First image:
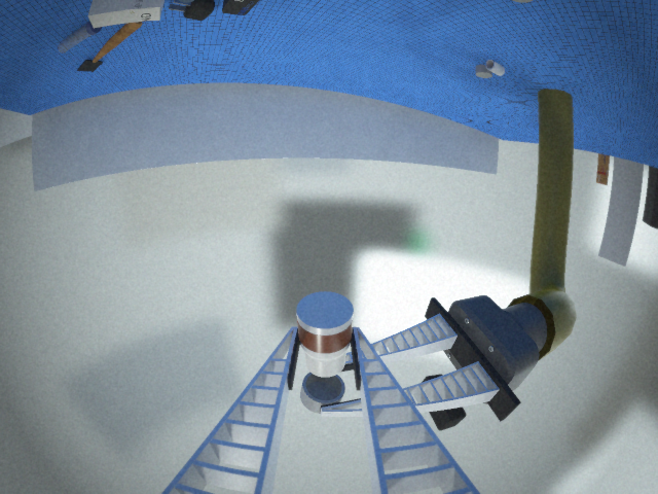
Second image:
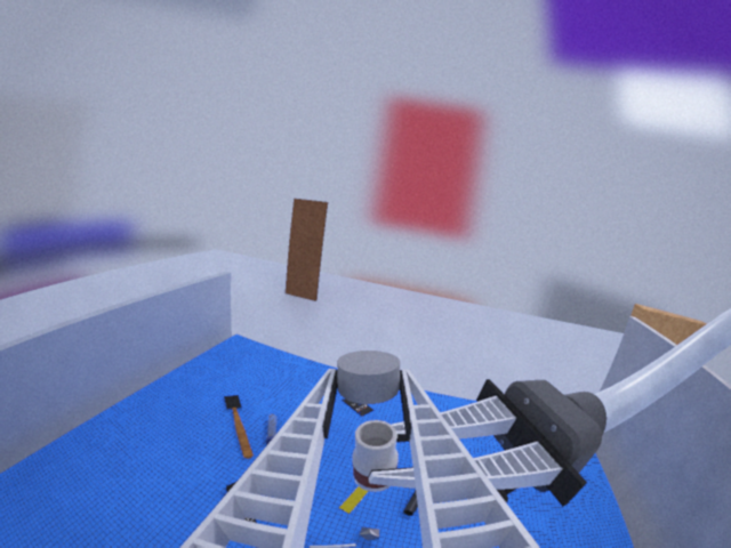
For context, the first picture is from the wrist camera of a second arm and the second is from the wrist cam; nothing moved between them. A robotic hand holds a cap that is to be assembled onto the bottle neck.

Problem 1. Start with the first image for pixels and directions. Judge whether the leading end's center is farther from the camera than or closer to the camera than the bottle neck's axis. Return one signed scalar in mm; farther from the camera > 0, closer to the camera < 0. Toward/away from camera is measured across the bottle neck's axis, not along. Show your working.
The first image: leading end at (324, 385), bottle neck at (325, 361)
The second image: leading end at (368, 389), bottle neck at (375, 433)
Let g be the gap along the axis, d the offset away from the first image's camera, and s the offset to the right in the first image
s ≈ -0.9 mm
In the first image it looks 15.8 mm out along the axis: 0.61 g - 0.8 d = 15.8
In the second image it looks -3.9 mm across the axis (right is positive): -0.97 d + 0.23 s = -3.9
Solving: g = 30.9 mm, d = 3.8 mm
=> 3.8
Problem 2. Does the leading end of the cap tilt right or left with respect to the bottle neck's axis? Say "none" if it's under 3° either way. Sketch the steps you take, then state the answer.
Leading end at (324, 385)
10 mm back along its center line: (321, 393)
If it were straight, that would be at (324, 393)
The difference has a component of 2.7 px left
At about 1.5 px/mm, that's 2.7 / 1.5 = 1.8 mm
Its back end leans asin(1.8 / 10) = 10° that way, so its leading end points right
=> right
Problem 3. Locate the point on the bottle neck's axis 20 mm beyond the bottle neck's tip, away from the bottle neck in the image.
(325, 381)
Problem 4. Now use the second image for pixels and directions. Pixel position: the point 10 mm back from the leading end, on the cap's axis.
(368, 369)
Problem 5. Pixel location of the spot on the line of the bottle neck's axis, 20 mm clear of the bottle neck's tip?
(376, 406)
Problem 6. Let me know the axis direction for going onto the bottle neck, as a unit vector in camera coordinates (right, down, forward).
[0.00, 0.96, 0.28]
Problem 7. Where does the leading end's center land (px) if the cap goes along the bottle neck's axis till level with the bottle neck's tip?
(368, 433)
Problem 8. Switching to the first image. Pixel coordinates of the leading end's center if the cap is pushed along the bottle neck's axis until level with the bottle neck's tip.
(323, 356)
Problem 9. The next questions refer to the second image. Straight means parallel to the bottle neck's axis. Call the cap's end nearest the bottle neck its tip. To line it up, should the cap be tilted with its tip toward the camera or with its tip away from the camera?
Tilt it 11° with its tip away from the camera.
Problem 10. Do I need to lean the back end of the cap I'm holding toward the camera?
Yes.
